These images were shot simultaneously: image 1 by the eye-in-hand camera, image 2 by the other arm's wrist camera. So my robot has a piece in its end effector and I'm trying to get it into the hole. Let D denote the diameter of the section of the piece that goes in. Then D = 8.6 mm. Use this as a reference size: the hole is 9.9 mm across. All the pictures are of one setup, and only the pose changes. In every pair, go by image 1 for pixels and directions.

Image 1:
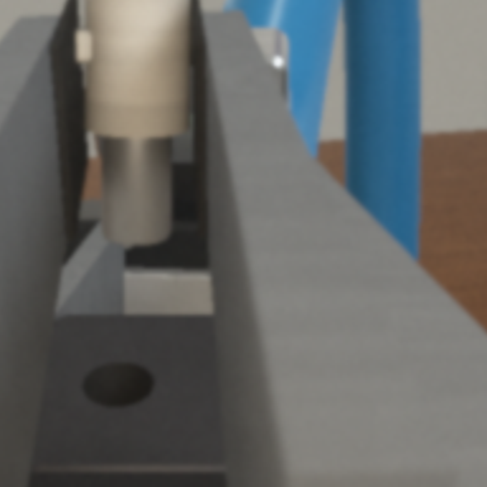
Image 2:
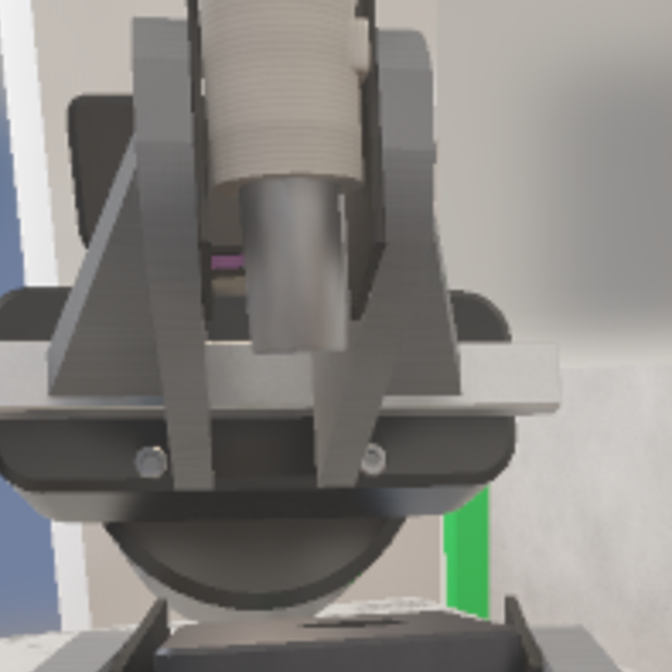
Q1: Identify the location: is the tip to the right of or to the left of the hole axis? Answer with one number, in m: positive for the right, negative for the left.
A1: 0.0027
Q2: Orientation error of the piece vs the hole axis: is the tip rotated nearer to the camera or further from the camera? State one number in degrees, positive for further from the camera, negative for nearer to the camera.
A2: -8
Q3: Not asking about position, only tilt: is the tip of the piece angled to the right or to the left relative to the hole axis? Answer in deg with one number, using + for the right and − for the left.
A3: -2
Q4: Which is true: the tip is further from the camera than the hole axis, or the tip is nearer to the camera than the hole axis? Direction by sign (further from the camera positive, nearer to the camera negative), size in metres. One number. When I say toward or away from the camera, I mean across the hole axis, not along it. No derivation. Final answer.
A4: -0.0043
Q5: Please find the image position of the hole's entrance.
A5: x=118, y=383

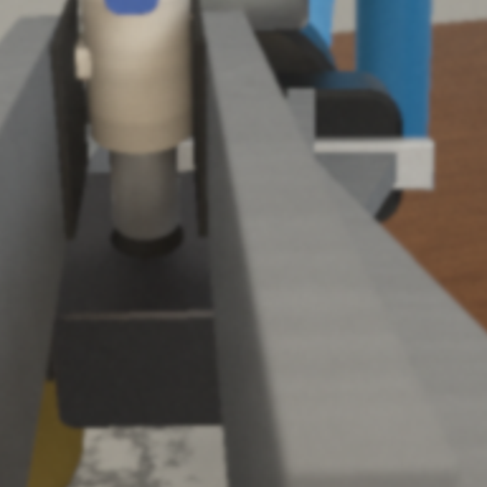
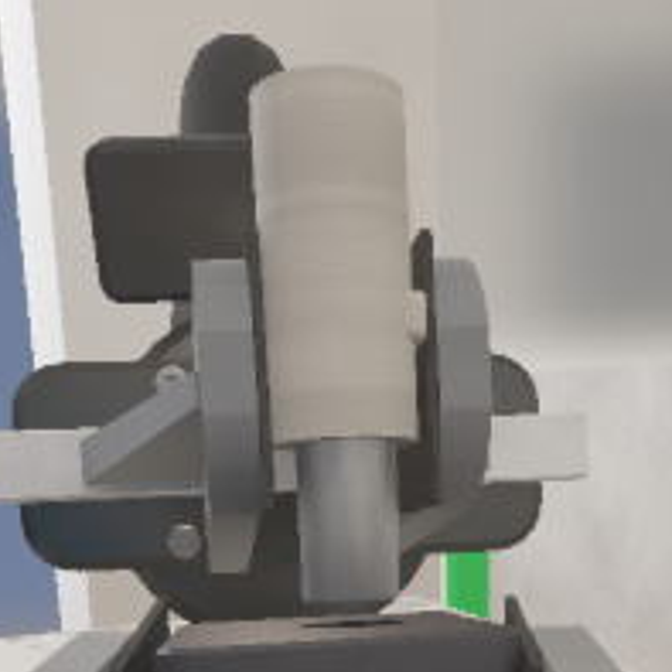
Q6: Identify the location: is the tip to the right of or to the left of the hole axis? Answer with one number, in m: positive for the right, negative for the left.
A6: 0.0000
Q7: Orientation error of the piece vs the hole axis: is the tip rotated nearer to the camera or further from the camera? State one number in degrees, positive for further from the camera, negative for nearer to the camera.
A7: 0
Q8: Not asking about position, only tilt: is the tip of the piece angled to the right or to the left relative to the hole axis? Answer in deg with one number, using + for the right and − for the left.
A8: 0
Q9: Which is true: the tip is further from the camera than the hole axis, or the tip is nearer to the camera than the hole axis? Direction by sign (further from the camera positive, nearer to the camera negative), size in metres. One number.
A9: 0.0001
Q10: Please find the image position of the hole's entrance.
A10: x=147, y=236

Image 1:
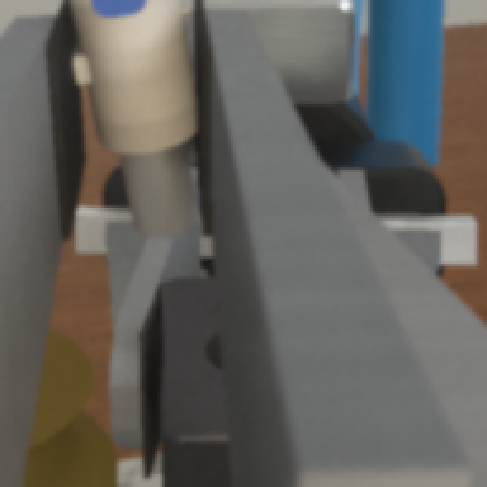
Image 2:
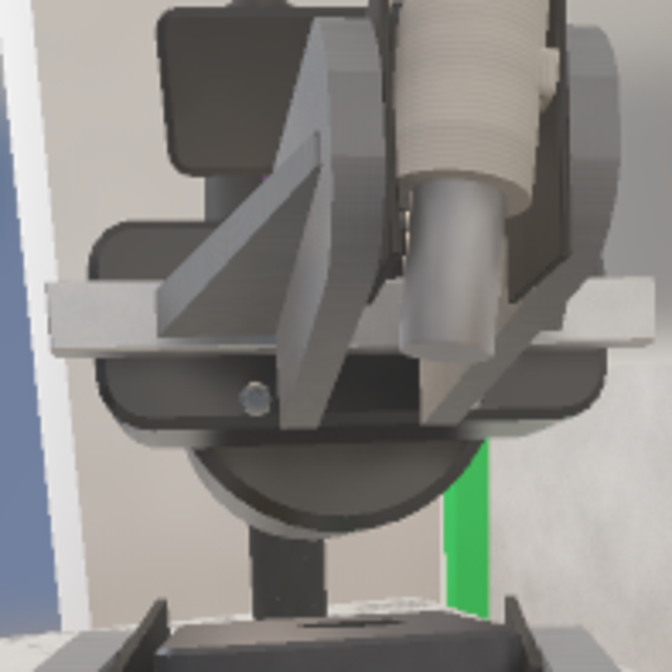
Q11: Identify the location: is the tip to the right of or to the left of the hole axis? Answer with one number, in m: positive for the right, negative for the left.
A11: -0.0099
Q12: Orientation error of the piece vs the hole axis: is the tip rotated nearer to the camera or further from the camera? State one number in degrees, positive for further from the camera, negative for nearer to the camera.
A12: 0
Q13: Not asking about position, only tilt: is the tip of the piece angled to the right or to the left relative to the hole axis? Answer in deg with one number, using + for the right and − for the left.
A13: 7
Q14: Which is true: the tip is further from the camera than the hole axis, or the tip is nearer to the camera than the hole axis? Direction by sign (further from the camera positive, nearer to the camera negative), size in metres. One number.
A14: -0.0028
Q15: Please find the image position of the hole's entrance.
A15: x=239, y=350

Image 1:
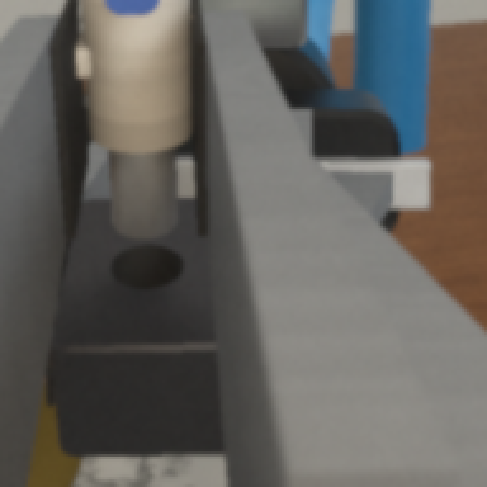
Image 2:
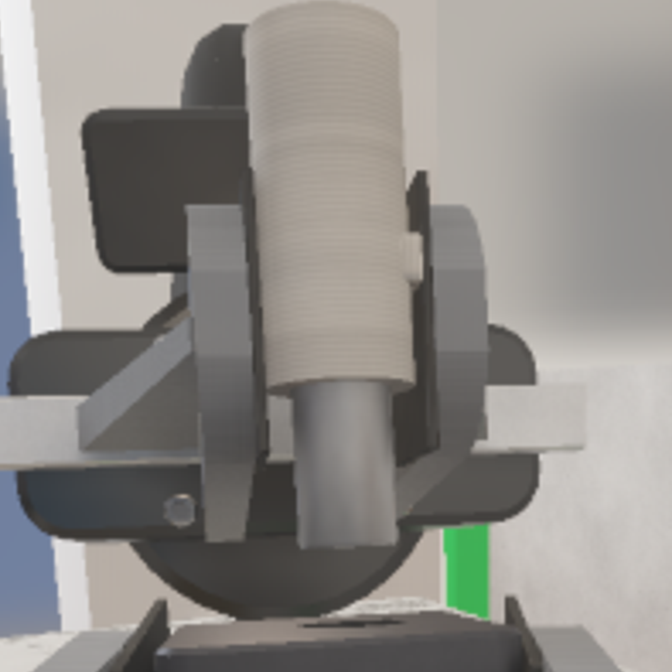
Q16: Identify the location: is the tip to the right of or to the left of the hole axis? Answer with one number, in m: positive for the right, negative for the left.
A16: 0.0000
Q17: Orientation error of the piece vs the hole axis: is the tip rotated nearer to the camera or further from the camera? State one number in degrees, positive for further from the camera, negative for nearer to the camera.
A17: 0
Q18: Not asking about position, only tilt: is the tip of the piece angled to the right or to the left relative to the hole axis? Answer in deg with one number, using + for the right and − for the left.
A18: 0
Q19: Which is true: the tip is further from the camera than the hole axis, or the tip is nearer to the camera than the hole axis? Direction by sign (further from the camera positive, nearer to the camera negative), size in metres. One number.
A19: 0.0000
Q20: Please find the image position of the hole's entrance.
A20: x=147, y=265
